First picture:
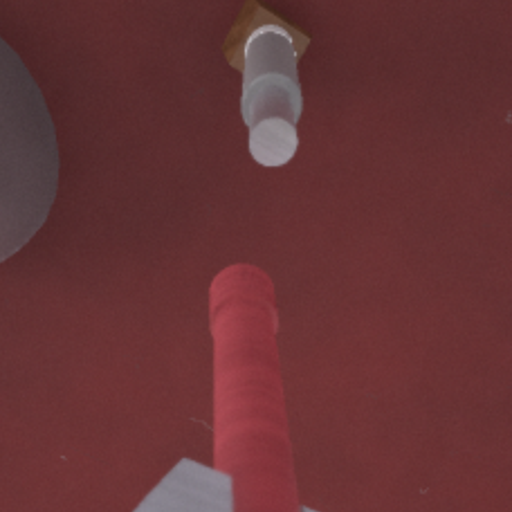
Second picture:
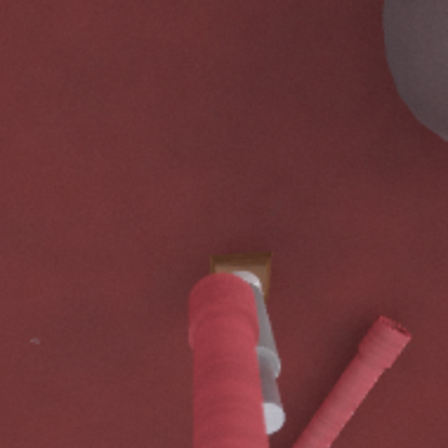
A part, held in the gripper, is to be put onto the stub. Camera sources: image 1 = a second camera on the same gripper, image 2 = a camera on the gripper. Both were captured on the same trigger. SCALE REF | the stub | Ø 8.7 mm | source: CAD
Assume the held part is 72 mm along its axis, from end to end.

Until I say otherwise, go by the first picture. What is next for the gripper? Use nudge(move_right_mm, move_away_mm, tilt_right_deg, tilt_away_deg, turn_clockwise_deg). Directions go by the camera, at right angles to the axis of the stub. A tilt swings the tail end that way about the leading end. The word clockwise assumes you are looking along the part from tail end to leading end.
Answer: nudge(5.6, -30.8, -3, 3, 0)
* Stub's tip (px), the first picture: (273,142)
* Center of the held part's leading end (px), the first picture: (241,292)
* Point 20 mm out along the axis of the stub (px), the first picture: (274,185)
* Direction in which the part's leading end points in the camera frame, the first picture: [0.01, -0.59, 0.80]
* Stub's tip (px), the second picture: (265,418)
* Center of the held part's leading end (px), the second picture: (221,301)
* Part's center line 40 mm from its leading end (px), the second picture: (229,427)
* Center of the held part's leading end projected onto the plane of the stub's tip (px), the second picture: (221,300)
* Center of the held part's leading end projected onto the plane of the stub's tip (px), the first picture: (241,291)
